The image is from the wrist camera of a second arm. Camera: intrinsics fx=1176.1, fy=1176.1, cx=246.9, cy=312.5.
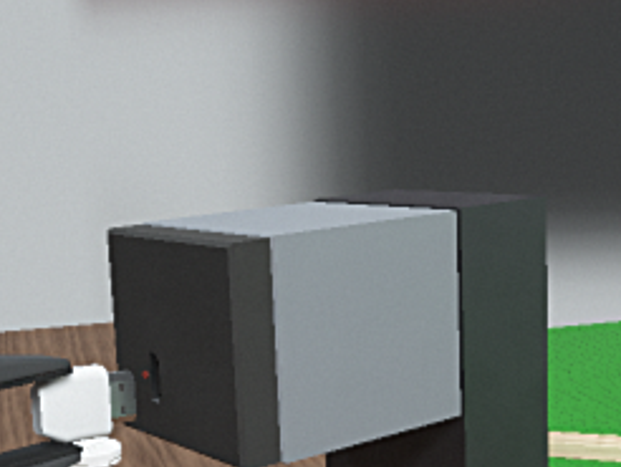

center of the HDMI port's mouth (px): (155, 377)
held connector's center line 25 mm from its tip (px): (48, 408)
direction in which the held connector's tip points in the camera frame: [0.85, -0.11, 0.52]
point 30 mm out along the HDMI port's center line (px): (59, 397)
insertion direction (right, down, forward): [0.81, -0.15, 0.57]
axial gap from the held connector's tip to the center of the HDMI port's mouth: 8.3 mm
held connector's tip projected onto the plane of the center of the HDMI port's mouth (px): (158, 389)
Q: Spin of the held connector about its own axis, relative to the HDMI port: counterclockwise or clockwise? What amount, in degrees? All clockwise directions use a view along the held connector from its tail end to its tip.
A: counterclockwise, 4 degrees
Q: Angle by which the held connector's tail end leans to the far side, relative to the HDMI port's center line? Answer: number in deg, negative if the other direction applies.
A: 3
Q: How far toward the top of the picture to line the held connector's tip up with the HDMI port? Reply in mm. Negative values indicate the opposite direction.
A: 3.5
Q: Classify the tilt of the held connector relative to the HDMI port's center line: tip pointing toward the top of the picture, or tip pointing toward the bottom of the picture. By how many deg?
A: down, 3 degrees
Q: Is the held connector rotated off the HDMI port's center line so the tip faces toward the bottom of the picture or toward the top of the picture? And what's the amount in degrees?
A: down, 3 degrees
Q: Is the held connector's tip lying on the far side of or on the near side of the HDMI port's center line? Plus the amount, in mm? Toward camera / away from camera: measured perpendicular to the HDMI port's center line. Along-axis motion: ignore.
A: near side, 0.2 mm
